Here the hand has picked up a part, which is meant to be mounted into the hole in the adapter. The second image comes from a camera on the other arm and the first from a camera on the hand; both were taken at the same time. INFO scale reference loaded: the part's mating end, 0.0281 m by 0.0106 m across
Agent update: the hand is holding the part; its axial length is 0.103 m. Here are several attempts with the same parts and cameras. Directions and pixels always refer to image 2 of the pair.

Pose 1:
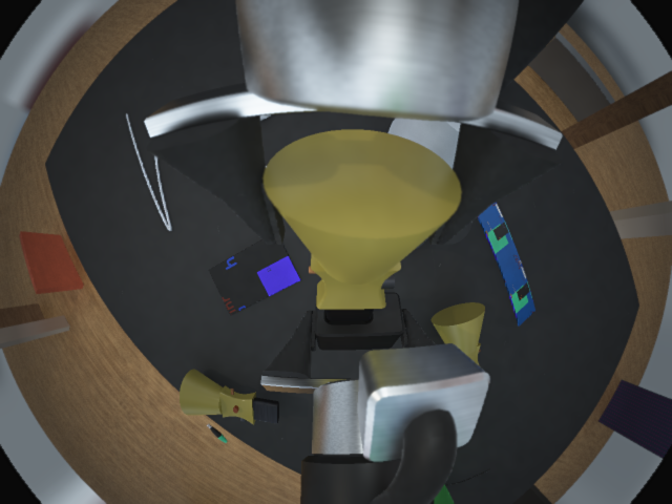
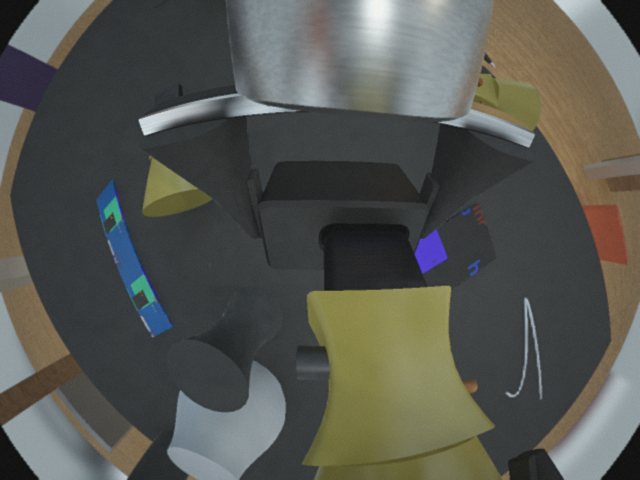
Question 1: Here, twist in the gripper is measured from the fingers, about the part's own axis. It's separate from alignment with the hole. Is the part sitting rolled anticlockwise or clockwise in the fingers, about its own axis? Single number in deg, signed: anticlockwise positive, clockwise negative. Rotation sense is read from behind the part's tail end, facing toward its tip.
0.0
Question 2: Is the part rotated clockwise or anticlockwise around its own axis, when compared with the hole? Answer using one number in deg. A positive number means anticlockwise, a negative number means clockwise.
0.0
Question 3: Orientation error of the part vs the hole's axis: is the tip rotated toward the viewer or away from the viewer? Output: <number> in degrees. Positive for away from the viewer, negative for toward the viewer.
0.0
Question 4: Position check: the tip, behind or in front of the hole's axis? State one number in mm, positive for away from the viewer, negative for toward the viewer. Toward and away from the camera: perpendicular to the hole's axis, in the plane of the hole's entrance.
0
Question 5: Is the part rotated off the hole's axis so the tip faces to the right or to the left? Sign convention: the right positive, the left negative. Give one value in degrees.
0.0
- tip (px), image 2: (365, 242)
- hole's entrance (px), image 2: (365, 239)
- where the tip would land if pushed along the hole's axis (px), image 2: (365, 239)

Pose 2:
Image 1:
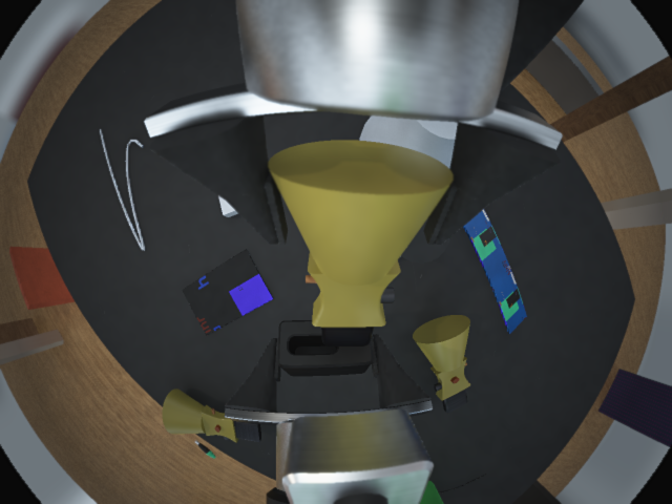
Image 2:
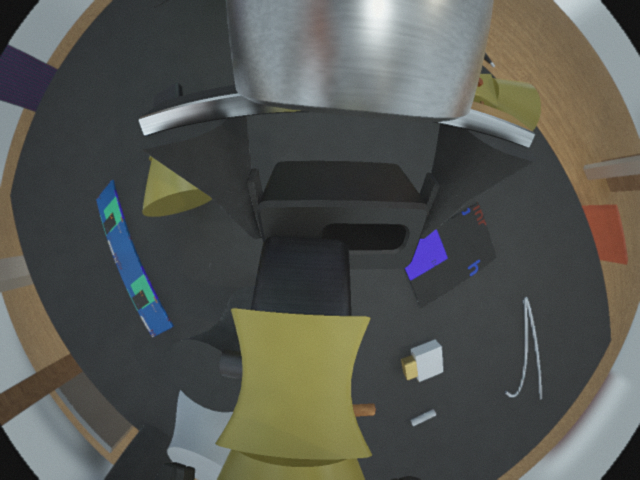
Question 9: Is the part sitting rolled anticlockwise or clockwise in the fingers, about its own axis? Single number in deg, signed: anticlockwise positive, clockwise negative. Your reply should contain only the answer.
0.1
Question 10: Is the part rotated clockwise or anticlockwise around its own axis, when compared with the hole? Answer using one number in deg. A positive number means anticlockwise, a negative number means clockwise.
-2.9
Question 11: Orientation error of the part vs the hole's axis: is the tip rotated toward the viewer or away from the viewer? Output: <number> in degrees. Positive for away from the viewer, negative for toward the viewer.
-13.3
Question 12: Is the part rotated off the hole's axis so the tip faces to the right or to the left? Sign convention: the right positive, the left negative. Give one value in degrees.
3.3
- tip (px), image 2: (305, 246)
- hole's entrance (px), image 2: (365, 239)
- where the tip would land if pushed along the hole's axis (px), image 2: (306, 243)

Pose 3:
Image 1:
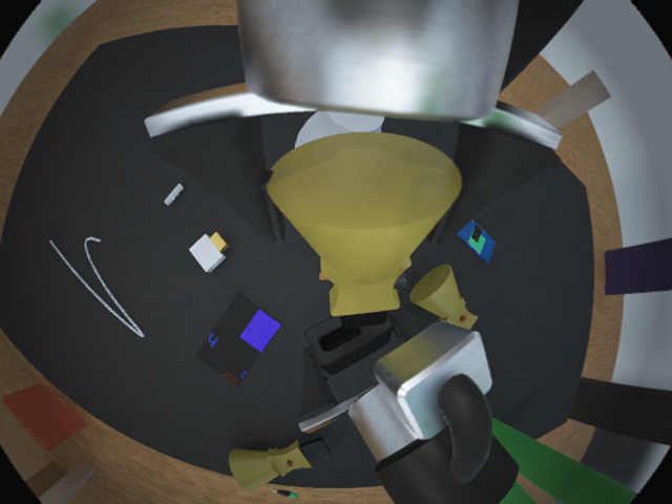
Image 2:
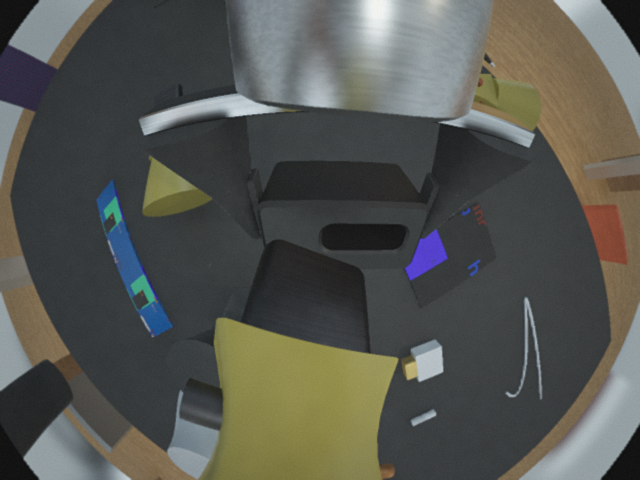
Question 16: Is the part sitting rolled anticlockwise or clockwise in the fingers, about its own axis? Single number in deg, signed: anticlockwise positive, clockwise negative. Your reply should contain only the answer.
3.5
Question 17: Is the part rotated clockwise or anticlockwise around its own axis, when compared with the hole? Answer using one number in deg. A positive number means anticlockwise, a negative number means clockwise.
-24.2
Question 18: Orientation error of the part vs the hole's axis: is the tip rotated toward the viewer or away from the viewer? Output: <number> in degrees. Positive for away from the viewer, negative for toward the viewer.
0.6
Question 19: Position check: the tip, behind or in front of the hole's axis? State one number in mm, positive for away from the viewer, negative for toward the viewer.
-7
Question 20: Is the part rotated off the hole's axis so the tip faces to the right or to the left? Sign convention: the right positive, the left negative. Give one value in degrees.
3.1
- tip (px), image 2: (313, 265)
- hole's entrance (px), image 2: (365, 239)
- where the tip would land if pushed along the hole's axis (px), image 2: (314, 229)

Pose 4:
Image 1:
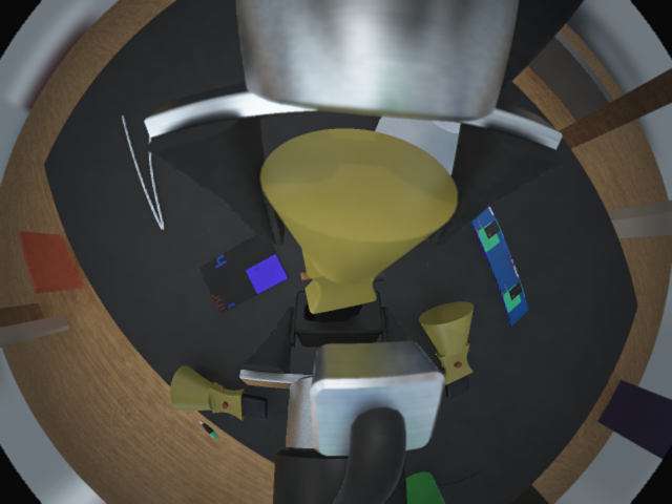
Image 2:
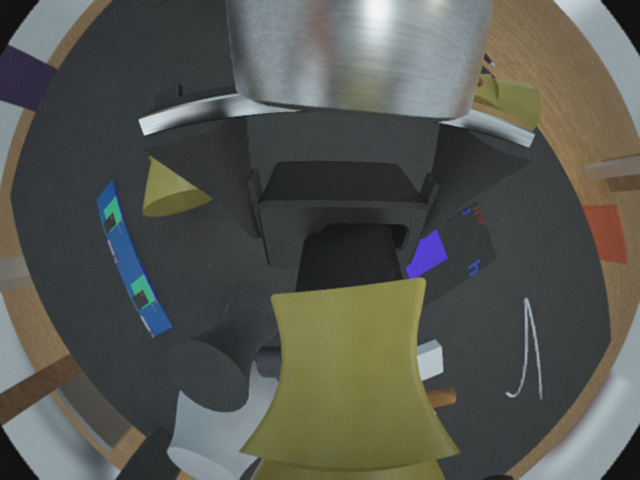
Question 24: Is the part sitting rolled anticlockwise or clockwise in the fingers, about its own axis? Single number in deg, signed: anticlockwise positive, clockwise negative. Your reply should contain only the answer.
14.0
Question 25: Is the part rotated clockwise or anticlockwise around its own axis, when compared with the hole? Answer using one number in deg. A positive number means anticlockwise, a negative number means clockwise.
14.0
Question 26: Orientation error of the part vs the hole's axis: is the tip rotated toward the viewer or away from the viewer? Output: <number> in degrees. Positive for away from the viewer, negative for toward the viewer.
1.8
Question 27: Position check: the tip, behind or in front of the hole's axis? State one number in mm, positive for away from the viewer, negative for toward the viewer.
-3
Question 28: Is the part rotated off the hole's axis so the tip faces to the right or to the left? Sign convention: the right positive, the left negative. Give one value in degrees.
3.4
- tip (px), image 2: (347, 240)
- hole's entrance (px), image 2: (365, 239)
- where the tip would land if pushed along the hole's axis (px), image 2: (346, 236)

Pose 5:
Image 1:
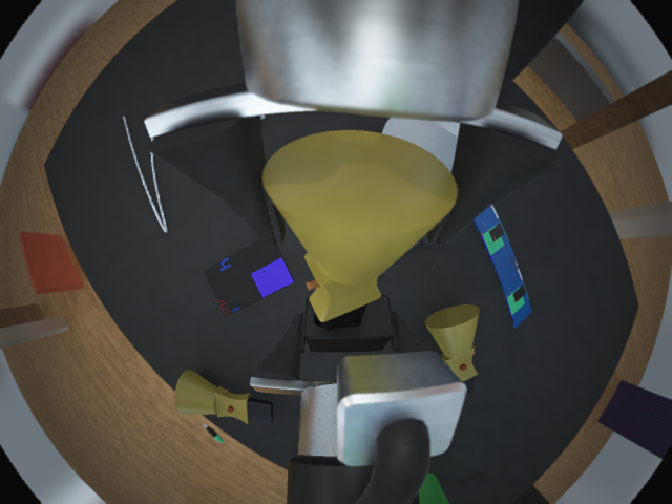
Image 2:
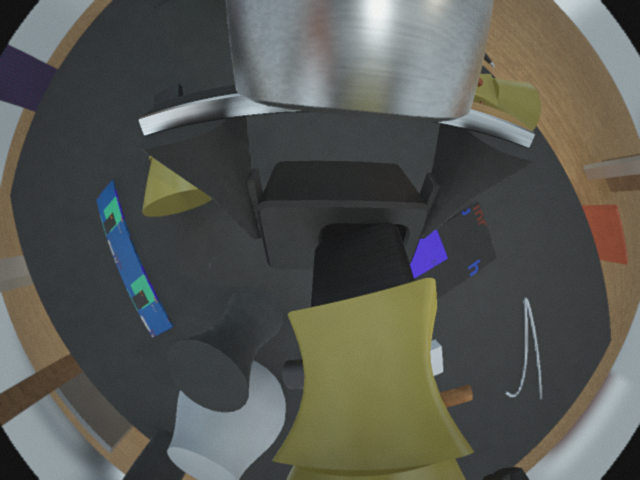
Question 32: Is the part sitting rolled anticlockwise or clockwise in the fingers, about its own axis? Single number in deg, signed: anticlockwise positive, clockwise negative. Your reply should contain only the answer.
25.5
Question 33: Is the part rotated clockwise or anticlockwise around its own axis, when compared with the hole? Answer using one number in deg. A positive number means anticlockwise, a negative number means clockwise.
25.4
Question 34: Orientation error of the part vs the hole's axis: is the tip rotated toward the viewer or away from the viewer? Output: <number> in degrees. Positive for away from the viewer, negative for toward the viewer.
-0.9
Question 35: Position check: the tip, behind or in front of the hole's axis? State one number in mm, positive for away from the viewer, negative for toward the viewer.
-2
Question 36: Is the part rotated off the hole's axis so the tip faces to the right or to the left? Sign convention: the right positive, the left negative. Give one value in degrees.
2.3
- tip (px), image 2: (357, 243)
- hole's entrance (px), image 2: (365, 239)
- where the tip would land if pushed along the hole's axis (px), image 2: (356, 238)

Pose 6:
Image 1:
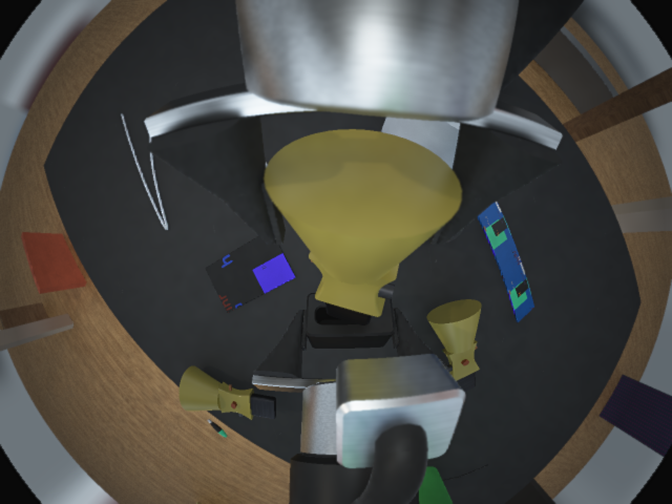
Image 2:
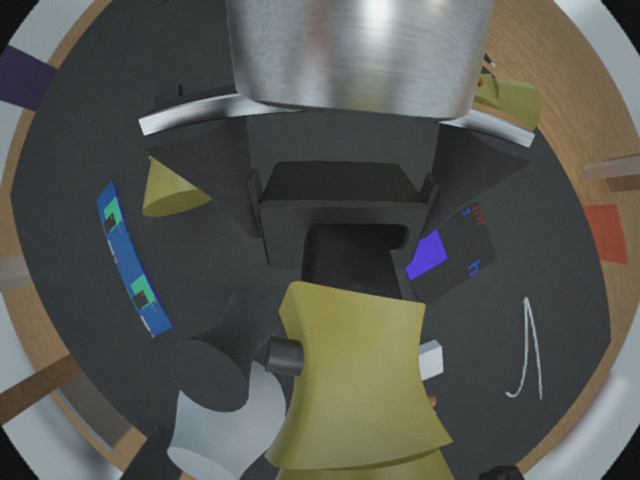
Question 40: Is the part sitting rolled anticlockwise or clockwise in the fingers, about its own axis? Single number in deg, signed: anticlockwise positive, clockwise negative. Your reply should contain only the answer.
-18.3
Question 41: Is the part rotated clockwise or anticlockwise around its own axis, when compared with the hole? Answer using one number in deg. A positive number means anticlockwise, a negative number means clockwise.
-18.3
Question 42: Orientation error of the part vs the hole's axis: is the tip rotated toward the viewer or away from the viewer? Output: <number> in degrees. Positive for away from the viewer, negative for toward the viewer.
-1.8
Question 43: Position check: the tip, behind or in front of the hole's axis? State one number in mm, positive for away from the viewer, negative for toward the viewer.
-2
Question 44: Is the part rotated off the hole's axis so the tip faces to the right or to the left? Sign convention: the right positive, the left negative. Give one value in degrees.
1.3
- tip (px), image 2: (347, 242)
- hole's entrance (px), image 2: (365, 239)
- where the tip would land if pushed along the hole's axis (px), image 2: (347, 239)
